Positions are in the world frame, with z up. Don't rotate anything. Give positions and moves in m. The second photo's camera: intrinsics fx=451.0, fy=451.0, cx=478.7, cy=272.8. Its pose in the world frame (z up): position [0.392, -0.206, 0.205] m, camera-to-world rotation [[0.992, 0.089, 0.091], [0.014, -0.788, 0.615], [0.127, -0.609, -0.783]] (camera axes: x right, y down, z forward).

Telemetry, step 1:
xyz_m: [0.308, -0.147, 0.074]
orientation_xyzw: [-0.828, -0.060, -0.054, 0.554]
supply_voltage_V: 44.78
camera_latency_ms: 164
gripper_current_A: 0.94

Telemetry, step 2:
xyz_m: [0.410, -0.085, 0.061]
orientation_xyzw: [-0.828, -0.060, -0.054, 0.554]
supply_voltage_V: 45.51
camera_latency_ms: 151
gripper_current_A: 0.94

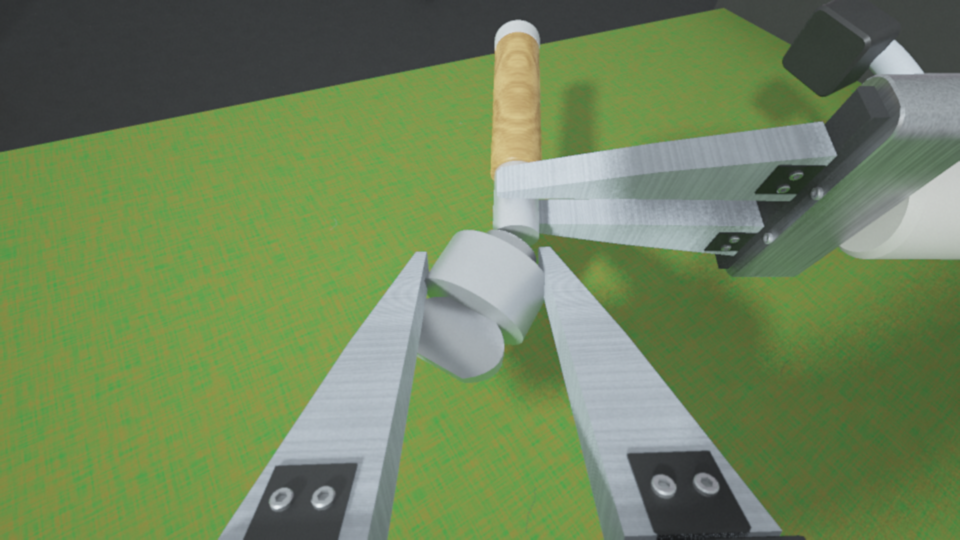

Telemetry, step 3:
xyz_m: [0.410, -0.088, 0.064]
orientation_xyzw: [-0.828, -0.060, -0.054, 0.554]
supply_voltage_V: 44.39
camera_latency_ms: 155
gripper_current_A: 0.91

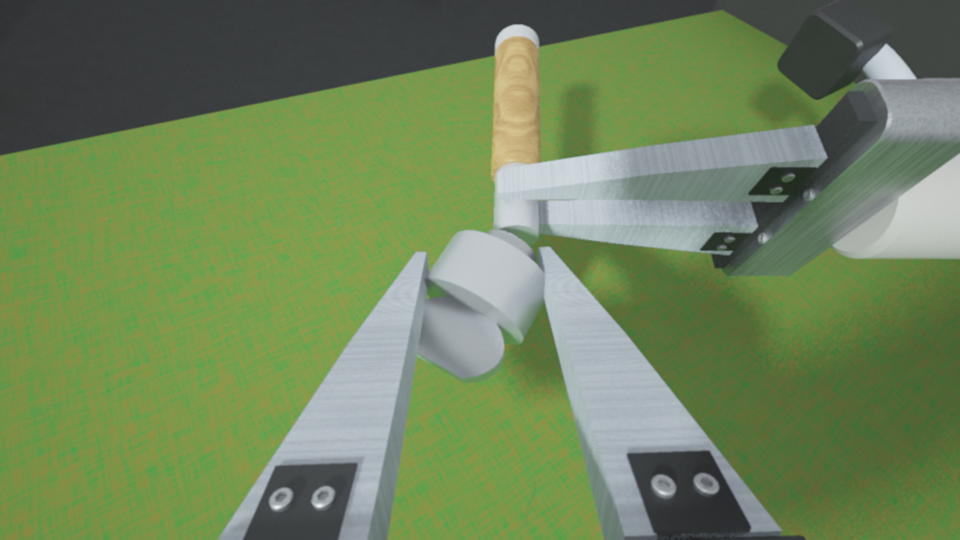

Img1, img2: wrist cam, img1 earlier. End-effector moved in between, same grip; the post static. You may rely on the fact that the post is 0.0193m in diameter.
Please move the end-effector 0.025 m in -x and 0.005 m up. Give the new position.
[0.385, -0.088, 0.069]

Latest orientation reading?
[-0.828, -0.060, -0.054, 0.554]
